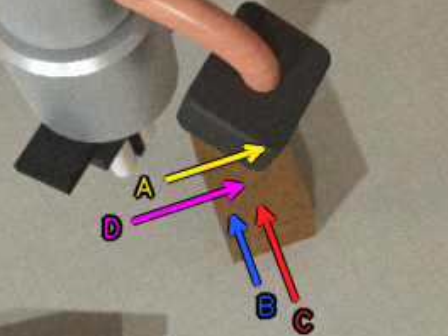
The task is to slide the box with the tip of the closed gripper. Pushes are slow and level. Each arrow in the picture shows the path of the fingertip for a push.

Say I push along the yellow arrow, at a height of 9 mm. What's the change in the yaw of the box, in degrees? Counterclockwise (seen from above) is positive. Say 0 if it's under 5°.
-53
